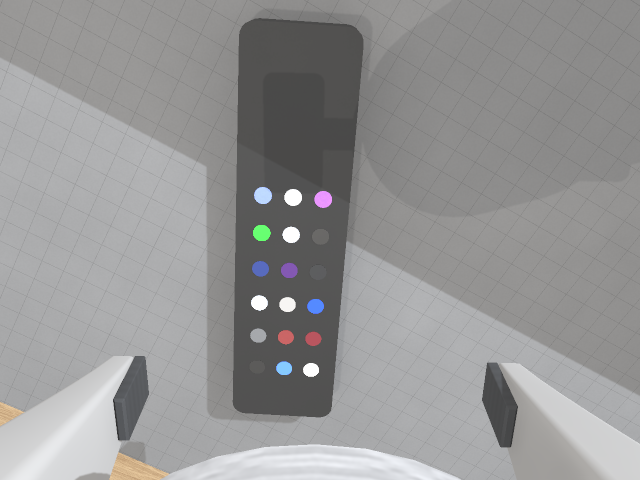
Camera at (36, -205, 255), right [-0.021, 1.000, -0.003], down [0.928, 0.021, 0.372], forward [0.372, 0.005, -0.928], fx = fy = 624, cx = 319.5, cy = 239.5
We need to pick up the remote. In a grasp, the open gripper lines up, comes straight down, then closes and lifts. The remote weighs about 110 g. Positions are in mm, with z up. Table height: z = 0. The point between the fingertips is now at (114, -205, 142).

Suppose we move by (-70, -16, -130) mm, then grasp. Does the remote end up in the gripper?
No
